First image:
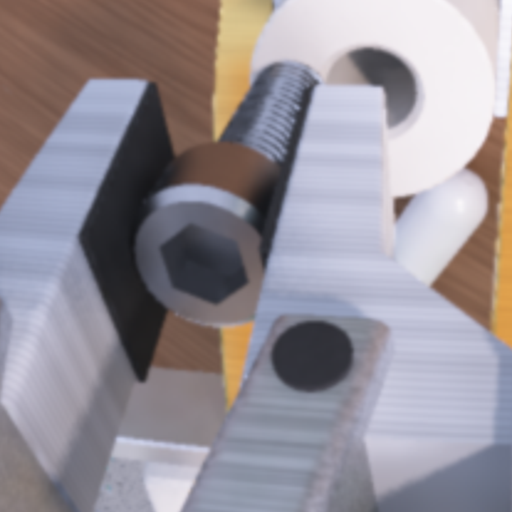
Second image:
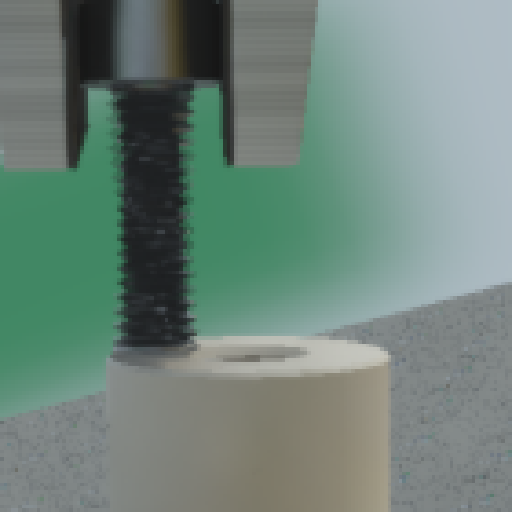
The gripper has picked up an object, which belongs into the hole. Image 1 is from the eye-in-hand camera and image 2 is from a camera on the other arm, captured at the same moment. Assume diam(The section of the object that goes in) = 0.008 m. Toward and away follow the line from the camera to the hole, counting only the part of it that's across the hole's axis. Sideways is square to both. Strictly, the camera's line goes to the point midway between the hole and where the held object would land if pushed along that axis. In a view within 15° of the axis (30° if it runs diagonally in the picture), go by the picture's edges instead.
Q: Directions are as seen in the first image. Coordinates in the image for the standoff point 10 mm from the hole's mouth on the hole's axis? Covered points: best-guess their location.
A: [354, 143]
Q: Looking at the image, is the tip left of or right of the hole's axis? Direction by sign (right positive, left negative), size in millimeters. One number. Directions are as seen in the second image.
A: -8
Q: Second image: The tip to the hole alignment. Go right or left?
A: right
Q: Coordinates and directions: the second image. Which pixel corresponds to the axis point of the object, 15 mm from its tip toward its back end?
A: [153, 179]
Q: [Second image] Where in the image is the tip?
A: [156, 350]
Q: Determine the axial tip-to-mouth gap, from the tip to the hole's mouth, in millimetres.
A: 0
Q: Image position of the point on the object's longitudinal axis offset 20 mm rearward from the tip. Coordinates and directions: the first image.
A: [240, 192]
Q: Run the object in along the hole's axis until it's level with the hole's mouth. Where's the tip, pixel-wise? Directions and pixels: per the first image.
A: [292, 93]
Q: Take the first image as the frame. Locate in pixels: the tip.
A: [291, 95]
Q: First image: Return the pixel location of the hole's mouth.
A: [370, 94]
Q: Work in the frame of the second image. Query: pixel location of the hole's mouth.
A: [247, 353]
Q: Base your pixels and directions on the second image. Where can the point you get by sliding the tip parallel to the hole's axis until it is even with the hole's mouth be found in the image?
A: [156, 354]
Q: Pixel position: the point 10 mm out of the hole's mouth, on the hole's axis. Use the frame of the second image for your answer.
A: [246, 239]
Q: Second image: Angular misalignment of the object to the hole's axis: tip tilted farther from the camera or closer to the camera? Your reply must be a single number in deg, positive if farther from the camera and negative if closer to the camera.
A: -3
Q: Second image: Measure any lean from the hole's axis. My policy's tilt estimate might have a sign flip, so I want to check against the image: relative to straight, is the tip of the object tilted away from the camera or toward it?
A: The tip is tilted toward the camera.
